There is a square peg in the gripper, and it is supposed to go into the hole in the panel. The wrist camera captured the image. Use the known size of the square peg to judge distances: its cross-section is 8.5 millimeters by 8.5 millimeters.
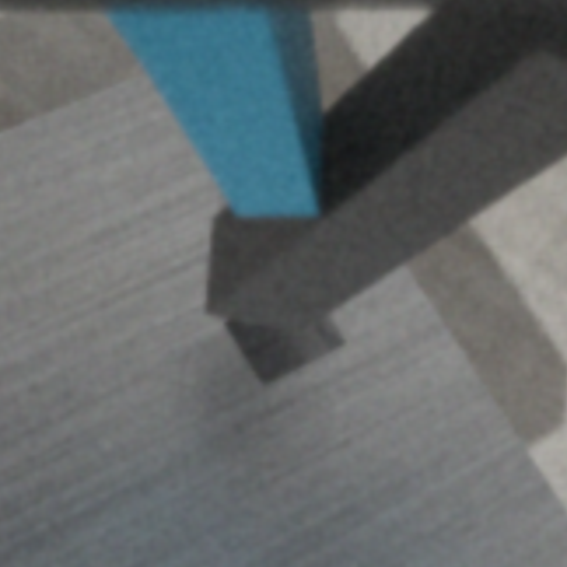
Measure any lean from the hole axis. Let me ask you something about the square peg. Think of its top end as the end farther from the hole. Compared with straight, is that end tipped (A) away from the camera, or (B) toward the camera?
B
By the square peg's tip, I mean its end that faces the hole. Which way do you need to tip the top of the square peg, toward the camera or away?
away
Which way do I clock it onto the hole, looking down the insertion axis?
Counterclockwise
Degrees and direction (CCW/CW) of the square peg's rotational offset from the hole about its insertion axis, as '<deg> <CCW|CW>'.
32.4 CW
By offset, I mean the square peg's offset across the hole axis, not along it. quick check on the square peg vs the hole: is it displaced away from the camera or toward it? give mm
toward the camera, 1.2 mm
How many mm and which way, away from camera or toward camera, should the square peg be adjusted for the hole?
1.2 mm away from the camera.
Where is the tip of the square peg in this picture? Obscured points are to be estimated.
[253, 278]
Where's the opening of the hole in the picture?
[280, 324]
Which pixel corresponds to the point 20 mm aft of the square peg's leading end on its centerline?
[355, 197]
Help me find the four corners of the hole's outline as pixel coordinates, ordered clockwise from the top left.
[212, 305], [297, 264], [348, 343], [262, 386]
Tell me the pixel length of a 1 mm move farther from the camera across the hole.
9.9
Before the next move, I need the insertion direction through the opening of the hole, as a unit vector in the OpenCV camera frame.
[-0.19, 0.36, 0.91]
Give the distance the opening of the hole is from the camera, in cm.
13.8 cm
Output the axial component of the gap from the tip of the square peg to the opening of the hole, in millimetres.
10.2
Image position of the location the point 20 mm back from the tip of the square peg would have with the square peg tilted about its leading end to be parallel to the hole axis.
[277, 155]
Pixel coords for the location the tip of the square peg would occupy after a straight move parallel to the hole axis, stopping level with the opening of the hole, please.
[244, 328]
